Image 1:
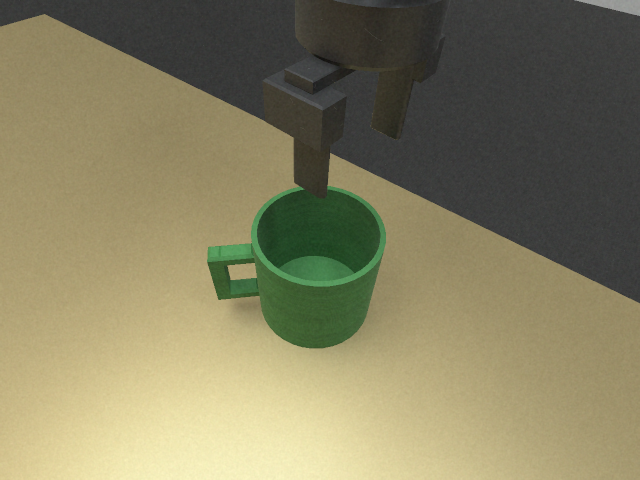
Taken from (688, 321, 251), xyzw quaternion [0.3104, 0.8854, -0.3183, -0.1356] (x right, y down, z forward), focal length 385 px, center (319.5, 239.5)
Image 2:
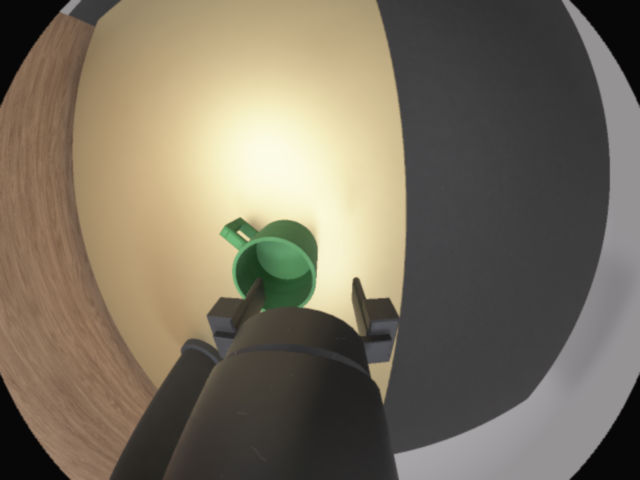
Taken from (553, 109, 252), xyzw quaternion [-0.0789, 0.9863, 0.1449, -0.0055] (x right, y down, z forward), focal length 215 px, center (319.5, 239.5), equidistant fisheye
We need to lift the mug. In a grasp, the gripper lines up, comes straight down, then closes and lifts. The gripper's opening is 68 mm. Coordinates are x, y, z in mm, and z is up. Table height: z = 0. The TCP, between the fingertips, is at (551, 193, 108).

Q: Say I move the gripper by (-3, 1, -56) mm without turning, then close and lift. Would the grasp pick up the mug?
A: Yes

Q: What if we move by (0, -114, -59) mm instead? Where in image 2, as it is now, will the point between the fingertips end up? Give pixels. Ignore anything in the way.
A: (329, 147)

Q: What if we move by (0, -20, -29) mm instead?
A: (312, 253)

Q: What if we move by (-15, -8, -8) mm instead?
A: (327, 279)

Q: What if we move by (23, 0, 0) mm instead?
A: (278, 285)
